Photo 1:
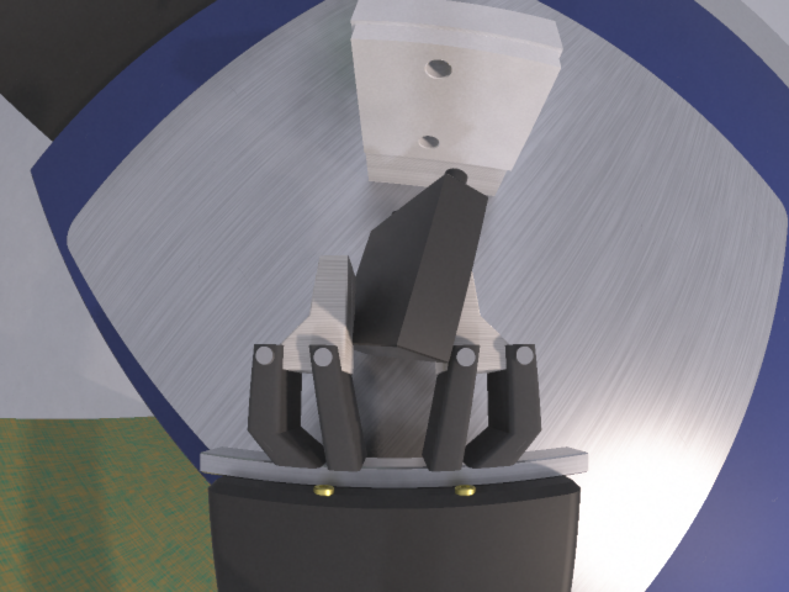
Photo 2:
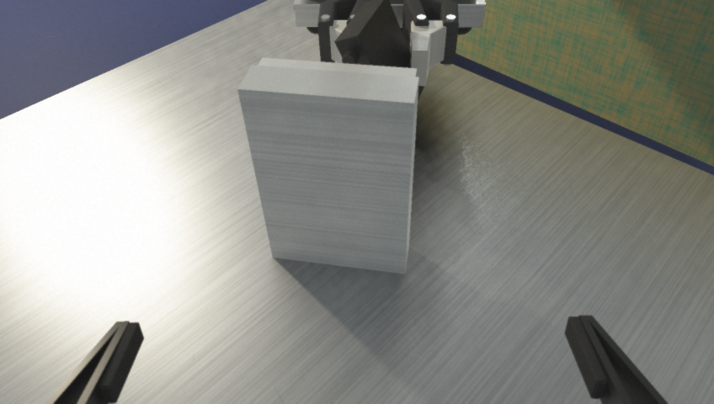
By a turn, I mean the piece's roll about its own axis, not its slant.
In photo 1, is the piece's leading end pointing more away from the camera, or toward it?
away

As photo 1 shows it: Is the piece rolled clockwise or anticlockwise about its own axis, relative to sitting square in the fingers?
clockwise

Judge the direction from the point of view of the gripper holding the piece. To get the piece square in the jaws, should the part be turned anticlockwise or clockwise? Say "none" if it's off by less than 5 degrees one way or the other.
anticlockwise

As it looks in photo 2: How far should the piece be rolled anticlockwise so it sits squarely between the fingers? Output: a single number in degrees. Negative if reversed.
-24.1
